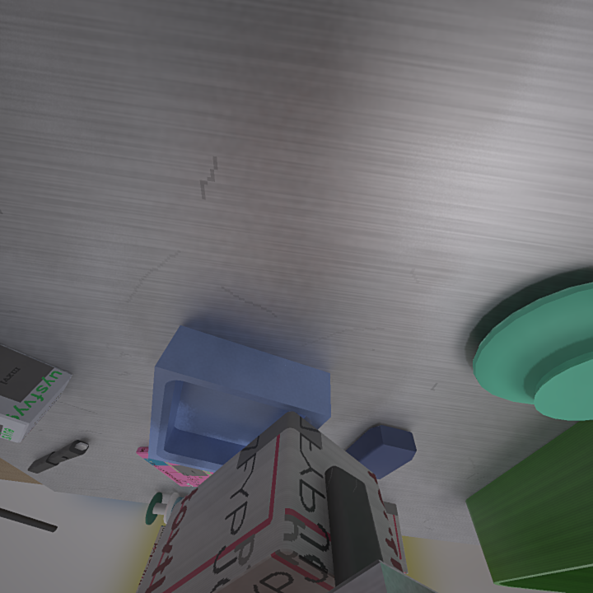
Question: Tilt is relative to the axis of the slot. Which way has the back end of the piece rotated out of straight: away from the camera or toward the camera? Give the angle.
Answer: Toward the camera, 20°
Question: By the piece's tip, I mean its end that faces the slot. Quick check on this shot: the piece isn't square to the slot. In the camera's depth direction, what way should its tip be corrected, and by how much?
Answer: Toward the camera, 20°
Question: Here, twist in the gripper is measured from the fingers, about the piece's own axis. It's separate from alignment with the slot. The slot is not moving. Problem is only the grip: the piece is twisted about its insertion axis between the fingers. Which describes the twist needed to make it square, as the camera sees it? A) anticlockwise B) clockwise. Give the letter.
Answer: A
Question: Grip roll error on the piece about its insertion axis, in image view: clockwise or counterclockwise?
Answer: clockwise
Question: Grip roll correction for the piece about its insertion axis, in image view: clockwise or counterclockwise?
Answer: counterclockwise
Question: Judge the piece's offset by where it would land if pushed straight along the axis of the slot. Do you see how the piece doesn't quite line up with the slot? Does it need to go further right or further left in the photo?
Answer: It needs to go further left.
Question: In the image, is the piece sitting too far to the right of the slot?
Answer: Yes
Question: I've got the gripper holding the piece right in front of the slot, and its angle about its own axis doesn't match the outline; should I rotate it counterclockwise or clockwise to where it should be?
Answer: Rotate it 21° counterclockwise.
